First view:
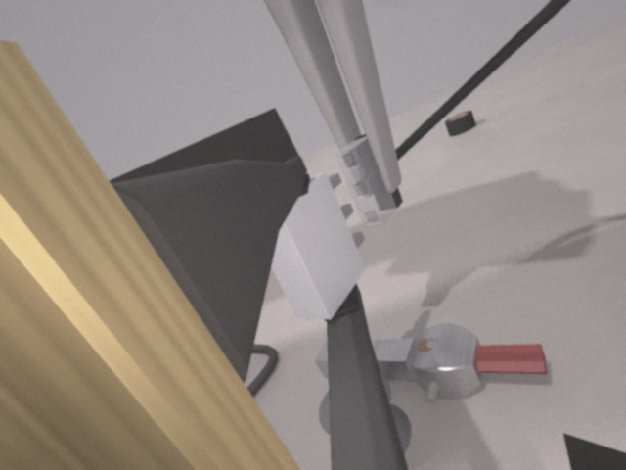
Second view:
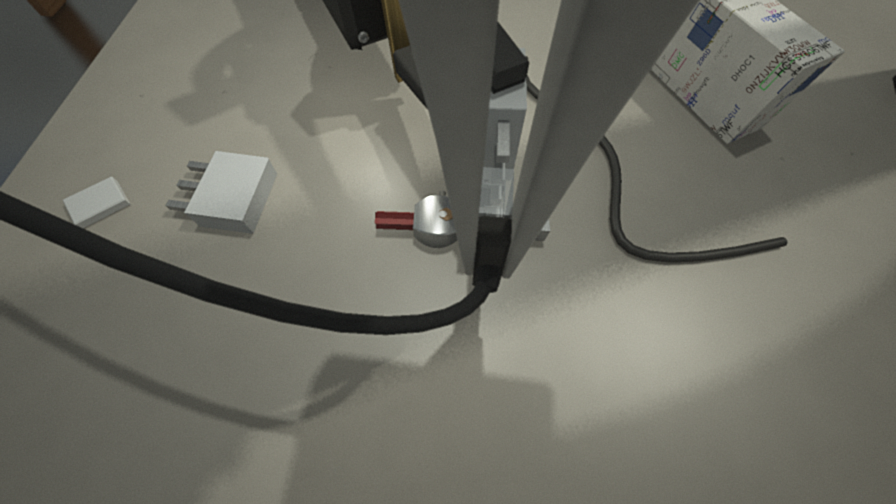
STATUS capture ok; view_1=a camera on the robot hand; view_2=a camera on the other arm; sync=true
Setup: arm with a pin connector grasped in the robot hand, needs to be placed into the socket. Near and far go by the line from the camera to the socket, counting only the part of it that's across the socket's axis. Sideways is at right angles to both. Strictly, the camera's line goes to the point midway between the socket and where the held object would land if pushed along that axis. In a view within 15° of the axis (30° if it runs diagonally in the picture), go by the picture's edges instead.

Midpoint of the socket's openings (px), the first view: (359, 191)
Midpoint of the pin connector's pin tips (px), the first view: (348, 208)
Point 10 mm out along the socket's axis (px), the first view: (348, 202)
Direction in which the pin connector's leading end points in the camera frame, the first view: [0.48, -0.51, 0.72]
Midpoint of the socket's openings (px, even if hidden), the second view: (493, 200)
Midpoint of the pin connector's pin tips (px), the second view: (499, 182)
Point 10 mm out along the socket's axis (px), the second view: (494, 175)
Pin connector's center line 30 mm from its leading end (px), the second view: (499, 114)
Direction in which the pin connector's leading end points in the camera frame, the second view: [-0.07, 0.91, -0.42]
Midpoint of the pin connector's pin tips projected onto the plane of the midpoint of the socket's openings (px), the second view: (497, 205)
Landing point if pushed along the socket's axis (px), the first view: (358, 197)
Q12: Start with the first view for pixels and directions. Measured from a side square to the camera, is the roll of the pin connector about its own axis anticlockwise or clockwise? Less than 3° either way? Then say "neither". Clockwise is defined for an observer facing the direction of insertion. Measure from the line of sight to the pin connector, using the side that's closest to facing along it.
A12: Clockwise
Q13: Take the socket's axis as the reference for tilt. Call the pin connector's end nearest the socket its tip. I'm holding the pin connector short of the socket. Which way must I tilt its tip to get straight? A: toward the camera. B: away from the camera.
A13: A
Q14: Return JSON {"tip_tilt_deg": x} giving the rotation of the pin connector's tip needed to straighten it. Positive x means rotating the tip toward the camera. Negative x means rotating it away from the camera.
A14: {"tip_tilt_deg": 2}
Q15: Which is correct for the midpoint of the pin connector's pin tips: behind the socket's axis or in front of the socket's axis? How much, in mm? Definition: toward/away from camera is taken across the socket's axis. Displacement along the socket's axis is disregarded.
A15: Behind, 2.7 mm
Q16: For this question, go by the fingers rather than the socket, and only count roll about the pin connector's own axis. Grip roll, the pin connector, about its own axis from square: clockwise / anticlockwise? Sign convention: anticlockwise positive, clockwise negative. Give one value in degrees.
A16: 0
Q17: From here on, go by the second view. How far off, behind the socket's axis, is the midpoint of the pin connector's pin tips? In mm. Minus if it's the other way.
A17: 2.6
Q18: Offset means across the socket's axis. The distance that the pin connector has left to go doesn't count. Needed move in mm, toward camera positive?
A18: 2.6 mm
